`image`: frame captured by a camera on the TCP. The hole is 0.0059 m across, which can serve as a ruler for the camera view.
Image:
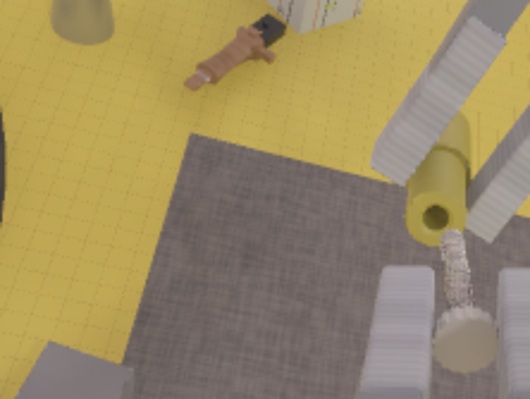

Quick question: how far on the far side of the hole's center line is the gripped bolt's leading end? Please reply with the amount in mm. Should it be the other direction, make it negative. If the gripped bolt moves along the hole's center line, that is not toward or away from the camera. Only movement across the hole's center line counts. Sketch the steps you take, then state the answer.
Tip at (451, 239), hole at (435, 220)
Gap along the axis ≈ 12.0 mm
Pushed straight in, it lands at (452, 214)
Its miss has a component of 6.3 px toward the camera
Scale that way ≈ 4.24 px/mm
Offset = 6.3 / 4.24 = 1.5 mm
Answer: -1.5
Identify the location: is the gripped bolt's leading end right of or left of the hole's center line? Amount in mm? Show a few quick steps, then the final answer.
Tip at (451, 239), hole at (435, 220)
Gap along the axis ≈ 12.0 mm
Pushed straight in, it lands at (452, 214)
Its miss has a component of 16.6 px right
Scale that way ≈ 4.63 px/mm
Offset = 16.6 / 4.63 = 3.6 mm
Answer: 3.6 mm right
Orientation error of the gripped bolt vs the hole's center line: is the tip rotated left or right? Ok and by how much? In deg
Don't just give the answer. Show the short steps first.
Tip at (451, 239)
30 mm back along its center line: (463, 324)
If it were straight, that would be at (450, 315)
The difference has a component of 13.6 px right
At about 5.69 px/mm, that's 13.6 / 5.69 = 2.4 mm
Its rear end leans asin(2.4 / 30) = 5° that way, so its tip points left
Answer: 5 degrees left
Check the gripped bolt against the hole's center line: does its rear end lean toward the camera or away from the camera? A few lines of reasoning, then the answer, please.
If it were straight, the gripped bolt would be seen about 26° from end-on
It's seen about 30° from end-on
Its rear end leans 30 - 26 = 4° away from the camera, so its tip points toward the camera
Answer: away
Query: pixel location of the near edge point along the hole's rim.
(436, 207)
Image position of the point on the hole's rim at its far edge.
(435, 232)
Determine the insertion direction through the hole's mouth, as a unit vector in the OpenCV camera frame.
[0.04, -0.54, 0.84]
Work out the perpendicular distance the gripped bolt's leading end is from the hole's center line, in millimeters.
3.9
